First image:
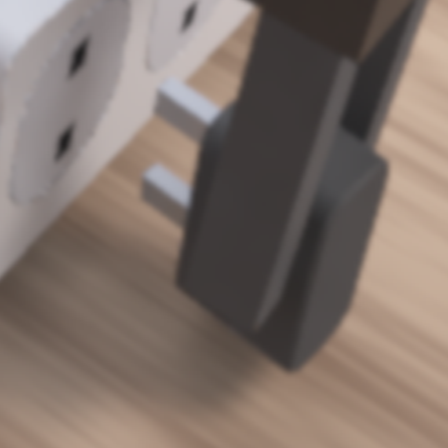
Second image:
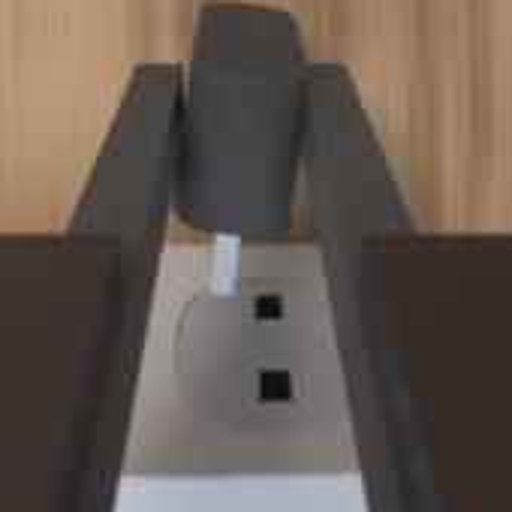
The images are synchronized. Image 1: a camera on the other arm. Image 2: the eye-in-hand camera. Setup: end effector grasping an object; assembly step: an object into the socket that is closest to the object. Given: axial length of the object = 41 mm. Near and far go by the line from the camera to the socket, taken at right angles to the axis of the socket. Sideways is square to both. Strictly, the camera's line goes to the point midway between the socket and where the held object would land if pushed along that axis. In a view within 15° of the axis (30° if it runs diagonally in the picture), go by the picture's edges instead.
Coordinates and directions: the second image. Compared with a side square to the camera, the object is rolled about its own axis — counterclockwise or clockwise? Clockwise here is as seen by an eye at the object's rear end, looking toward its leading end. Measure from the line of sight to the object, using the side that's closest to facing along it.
counterclockwise
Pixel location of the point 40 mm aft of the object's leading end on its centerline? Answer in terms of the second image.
x=248, y=41
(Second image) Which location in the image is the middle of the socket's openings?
x=271, y=343
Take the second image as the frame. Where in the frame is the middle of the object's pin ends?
x=222, y=249
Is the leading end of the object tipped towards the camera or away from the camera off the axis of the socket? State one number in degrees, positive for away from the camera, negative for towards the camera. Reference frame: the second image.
+2.9
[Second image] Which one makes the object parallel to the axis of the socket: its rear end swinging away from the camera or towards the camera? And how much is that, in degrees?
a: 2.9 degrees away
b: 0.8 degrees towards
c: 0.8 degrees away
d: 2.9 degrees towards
a
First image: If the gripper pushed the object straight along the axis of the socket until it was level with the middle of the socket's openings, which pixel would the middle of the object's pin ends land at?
x=95, y=101
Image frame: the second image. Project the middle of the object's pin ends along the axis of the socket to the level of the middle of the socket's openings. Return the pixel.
x=222, y=318
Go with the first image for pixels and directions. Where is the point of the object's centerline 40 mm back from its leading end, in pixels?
x=335, y=268
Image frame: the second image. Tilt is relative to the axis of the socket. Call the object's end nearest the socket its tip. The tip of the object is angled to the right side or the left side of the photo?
It is angled to the left side.
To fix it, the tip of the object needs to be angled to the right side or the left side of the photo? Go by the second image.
It needs to be angled to the right side.
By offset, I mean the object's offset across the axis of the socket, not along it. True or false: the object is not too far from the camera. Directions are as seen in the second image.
False
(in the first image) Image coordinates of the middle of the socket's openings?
x=71, y=100
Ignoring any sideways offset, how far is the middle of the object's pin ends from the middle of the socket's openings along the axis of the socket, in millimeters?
13.0 mm
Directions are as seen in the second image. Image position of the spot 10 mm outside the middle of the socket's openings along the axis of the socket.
x=271, y=287
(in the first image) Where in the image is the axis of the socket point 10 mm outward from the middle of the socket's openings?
x=117, y=129
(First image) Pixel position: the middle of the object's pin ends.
x=153, y=137
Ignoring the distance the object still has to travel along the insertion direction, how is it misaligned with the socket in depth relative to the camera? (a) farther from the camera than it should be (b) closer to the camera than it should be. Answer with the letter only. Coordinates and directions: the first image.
a
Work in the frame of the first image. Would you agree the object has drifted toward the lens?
No
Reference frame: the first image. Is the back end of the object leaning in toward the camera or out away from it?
toward
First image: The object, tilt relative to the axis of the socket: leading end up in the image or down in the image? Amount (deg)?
up, 3.5 degrees
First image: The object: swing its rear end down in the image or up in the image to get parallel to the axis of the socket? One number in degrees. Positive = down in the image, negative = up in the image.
-3.5
